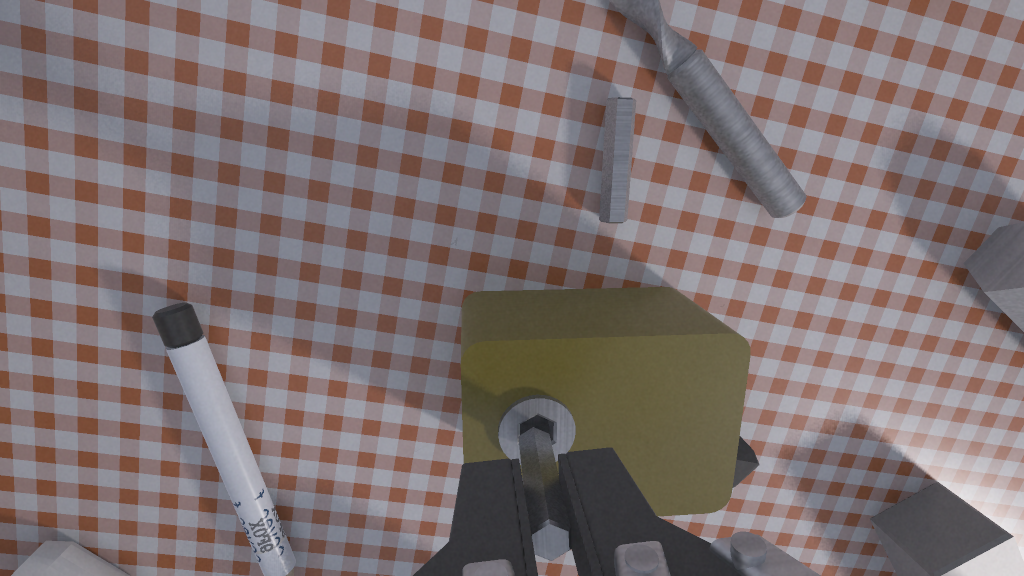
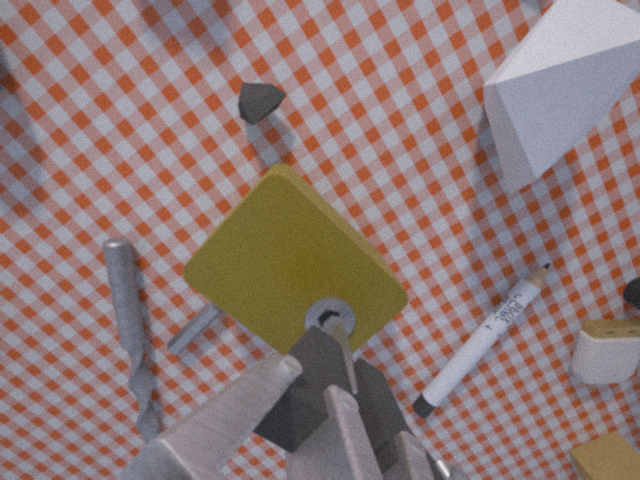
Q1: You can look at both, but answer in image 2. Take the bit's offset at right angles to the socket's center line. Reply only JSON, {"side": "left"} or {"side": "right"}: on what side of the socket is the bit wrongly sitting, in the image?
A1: {"side": "right"}

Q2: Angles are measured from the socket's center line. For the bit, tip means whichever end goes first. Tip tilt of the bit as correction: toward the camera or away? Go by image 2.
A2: As correction, the tip should be tilted 4° away from the camera.

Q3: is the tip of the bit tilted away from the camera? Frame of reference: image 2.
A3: no

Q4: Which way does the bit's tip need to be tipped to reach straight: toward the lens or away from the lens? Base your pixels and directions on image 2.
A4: Away from the lens, by 4°.

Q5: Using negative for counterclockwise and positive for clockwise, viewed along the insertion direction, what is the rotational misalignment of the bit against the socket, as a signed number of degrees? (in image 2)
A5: -4°

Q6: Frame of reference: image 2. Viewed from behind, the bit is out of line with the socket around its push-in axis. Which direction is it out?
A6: Counterclockwise
